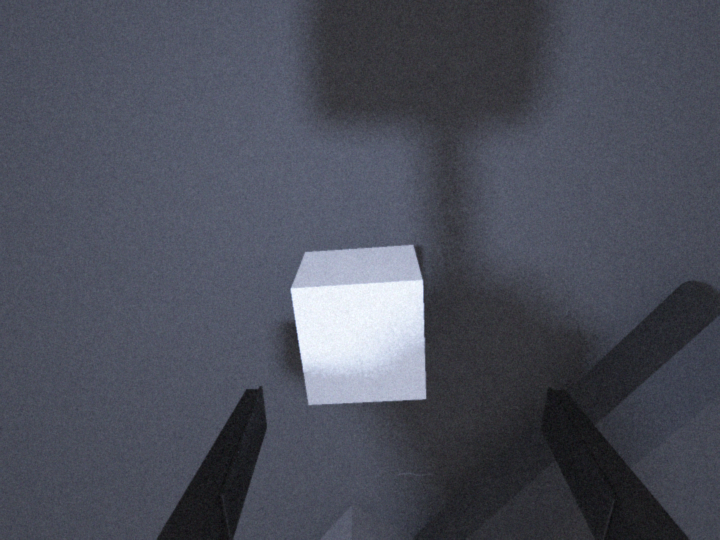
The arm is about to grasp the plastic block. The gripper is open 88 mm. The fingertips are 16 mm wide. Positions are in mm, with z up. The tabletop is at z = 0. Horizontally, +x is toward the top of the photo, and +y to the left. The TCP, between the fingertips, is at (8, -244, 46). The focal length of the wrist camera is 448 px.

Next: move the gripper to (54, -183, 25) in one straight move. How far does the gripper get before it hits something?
About 49 mm
